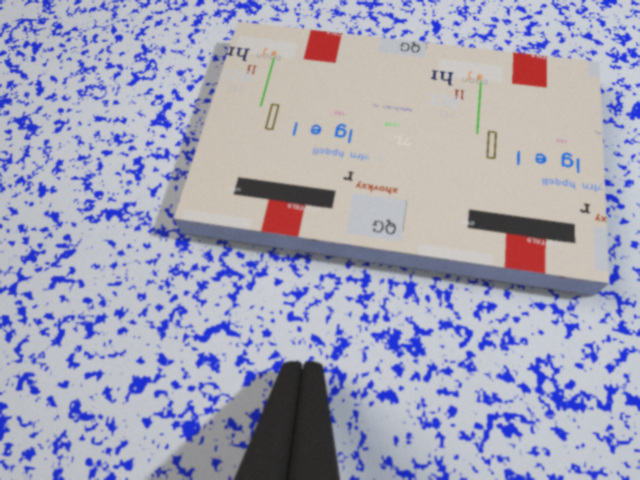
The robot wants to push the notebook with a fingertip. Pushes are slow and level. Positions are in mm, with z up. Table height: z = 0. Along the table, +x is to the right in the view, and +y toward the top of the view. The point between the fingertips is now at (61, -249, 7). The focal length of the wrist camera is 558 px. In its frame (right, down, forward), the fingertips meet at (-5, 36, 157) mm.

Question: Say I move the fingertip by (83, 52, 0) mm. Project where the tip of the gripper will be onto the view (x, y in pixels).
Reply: (566, 202)

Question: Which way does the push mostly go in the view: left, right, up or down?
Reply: right

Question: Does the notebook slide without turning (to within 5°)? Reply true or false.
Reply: false
